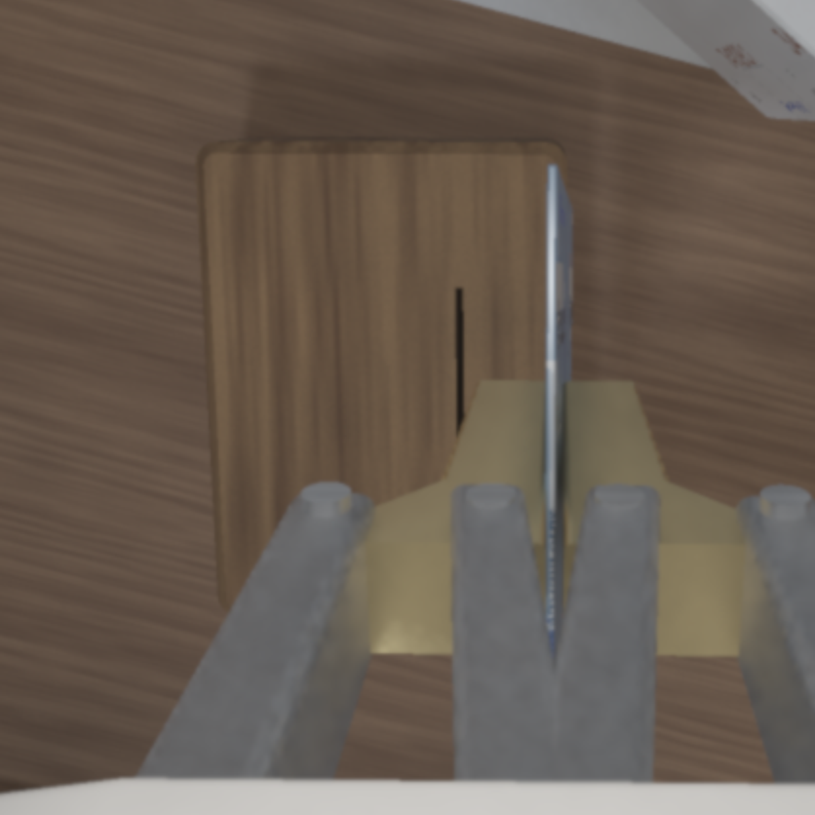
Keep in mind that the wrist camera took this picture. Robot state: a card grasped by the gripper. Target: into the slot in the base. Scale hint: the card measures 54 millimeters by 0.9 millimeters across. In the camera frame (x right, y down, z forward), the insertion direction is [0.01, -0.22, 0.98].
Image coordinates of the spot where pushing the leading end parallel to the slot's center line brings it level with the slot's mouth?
(567, 360)
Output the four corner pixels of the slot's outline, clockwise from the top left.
(455, 293), (463, 293), (466, 583), (458, 583)
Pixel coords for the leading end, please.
(568, 379)
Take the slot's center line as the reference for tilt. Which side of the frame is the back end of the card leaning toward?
Left
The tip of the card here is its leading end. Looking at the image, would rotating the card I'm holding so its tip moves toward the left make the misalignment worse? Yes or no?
No
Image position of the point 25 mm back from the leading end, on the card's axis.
(564, 392)
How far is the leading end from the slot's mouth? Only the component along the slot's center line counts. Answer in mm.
Hard to tell when looking along the axis: roughly 3 to 27 mm. A look from the side would settle it.
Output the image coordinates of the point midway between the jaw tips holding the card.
(555, 425)
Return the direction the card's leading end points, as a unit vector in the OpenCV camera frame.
[0.04, -0.09, 0.99]
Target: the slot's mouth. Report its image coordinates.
(460, 441)
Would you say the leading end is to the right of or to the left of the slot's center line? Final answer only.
Right
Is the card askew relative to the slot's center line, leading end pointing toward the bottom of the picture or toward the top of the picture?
Down
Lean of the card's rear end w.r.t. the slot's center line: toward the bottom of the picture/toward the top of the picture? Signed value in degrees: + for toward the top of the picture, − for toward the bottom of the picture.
7
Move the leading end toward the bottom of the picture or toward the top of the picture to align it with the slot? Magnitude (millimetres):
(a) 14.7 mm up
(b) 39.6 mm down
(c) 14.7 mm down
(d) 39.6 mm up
c
